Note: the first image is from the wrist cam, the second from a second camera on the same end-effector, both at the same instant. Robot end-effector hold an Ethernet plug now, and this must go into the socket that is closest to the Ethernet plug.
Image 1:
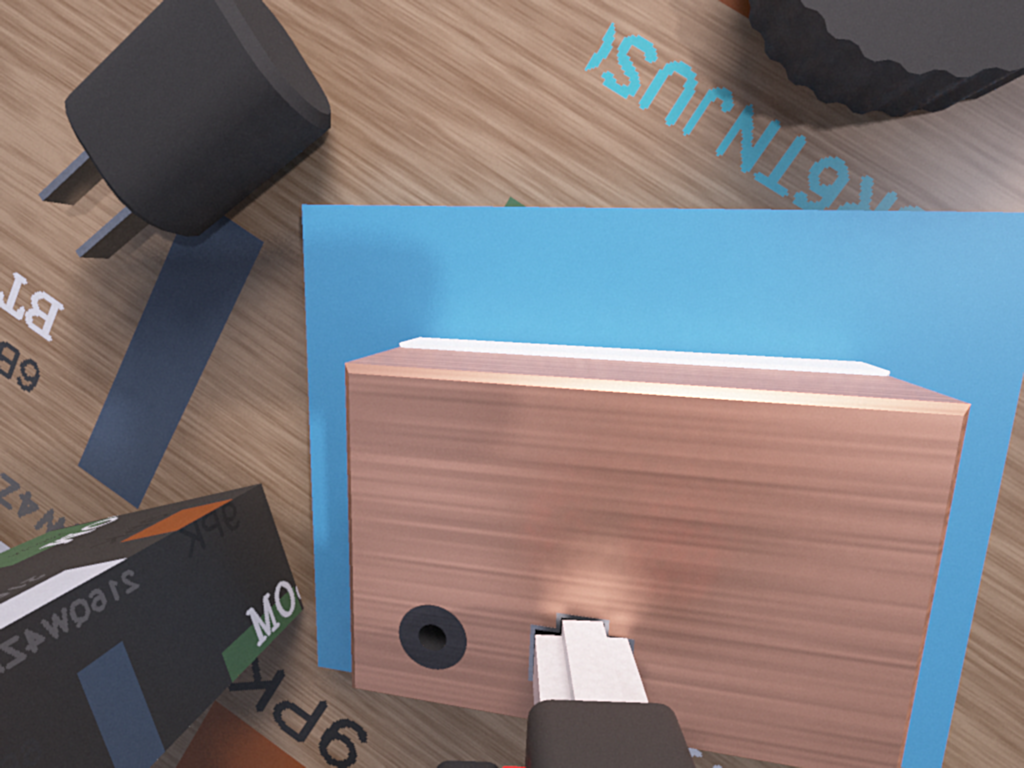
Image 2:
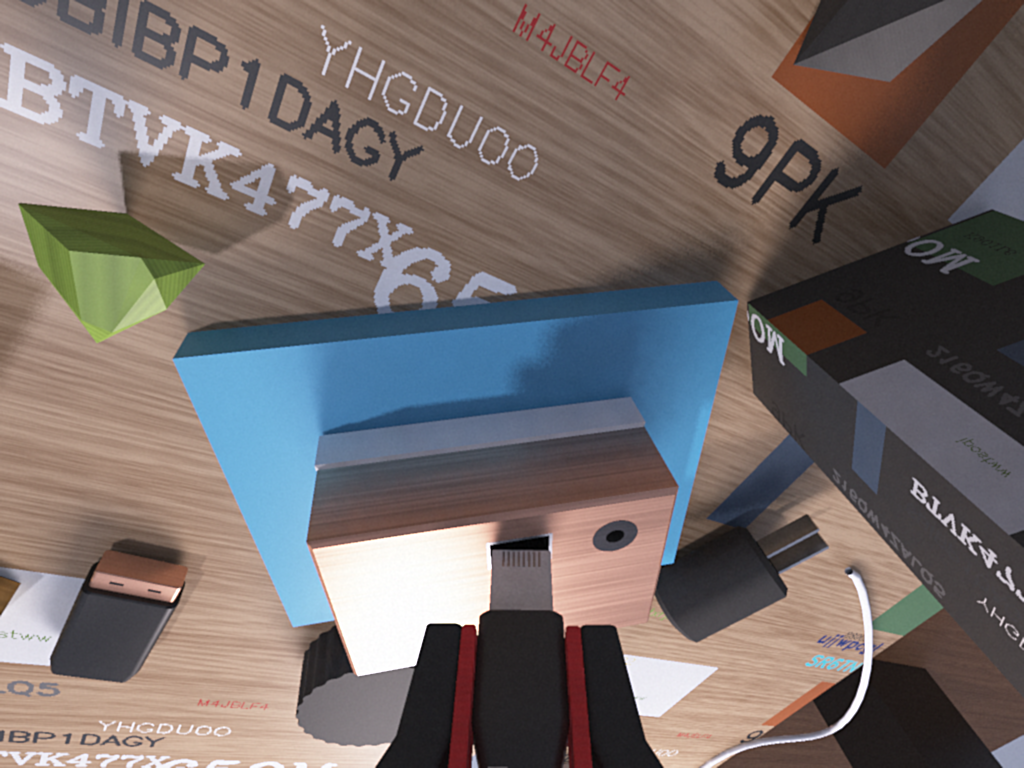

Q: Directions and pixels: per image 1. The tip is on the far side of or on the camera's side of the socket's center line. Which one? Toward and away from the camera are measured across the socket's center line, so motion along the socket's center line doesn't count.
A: Camera's side
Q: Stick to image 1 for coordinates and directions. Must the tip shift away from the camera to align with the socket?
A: Yes
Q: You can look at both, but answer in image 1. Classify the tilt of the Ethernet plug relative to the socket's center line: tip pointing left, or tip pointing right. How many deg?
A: 11° left
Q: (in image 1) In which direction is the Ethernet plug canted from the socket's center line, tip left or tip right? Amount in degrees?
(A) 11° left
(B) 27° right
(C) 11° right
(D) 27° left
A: A
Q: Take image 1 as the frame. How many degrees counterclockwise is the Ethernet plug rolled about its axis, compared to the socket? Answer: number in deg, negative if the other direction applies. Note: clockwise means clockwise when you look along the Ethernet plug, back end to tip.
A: -1
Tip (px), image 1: (579, 658)
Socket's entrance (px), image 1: (579, 660)
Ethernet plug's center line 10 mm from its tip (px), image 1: (590, 719)
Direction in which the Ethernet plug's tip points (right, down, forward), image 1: [-0.01, -0.18, 0.98]
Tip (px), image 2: (521, 559)
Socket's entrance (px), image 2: (519, 551)
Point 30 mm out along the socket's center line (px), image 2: (555, 704)
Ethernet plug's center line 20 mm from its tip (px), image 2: (520, 657)
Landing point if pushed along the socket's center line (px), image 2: (520, 554)
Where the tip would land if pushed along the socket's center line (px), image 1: (580, 652)
